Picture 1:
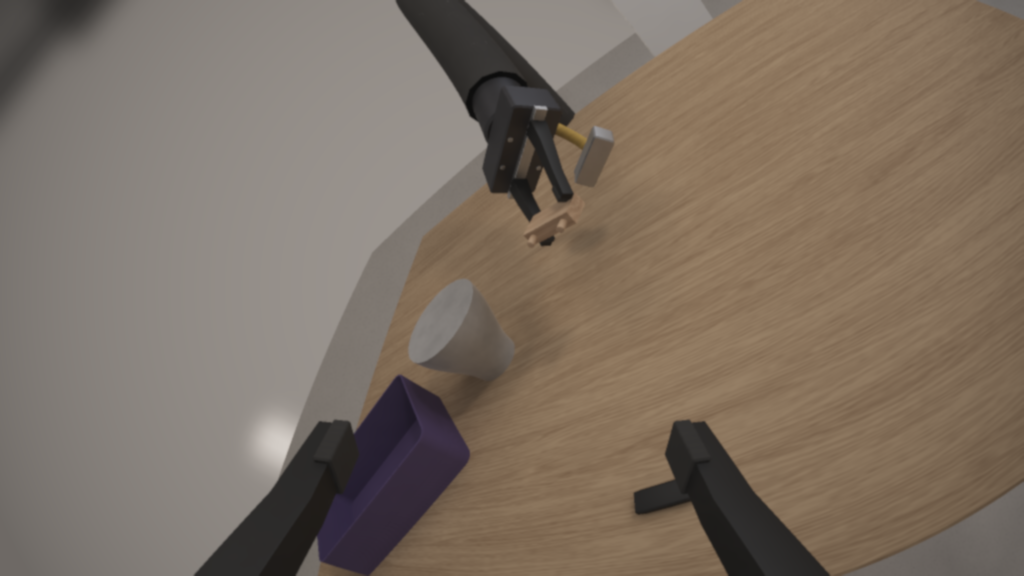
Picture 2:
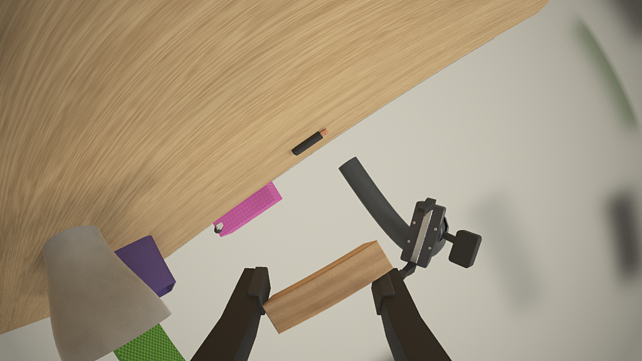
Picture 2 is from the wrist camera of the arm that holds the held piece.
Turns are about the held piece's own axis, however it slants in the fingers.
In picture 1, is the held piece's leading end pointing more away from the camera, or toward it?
toward

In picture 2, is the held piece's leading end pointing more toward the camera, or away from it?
away

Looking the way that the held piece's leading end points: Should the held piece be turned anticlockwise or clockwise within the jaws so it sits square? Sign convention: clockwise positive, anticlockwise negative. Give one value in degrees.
30
